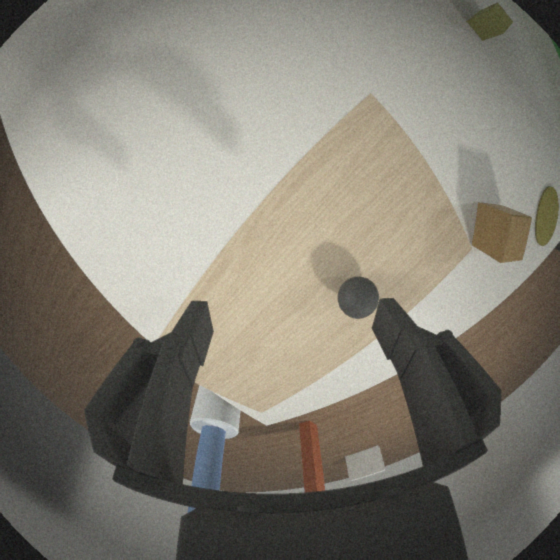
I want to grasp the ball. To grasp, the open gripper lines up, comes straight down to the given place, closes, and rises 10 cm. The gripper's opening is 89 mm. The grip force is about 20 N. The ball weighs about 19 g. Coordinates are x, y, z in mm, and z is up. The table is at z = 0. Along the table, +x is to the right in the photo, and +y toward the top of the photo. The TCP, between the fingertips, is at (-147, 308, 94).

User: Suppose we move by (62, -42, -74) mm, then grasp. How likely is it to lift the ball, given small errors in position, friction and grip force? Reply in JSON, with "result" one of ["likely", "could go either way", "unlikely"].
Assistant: {"result": "likely"}
